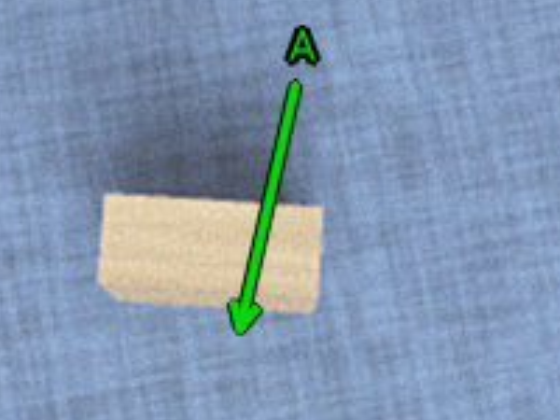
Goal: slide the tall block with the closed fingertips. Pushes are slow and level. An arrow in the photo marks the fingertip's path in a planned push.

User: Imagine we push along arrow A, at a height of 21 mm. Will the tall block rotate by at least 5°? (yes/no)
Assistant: yes
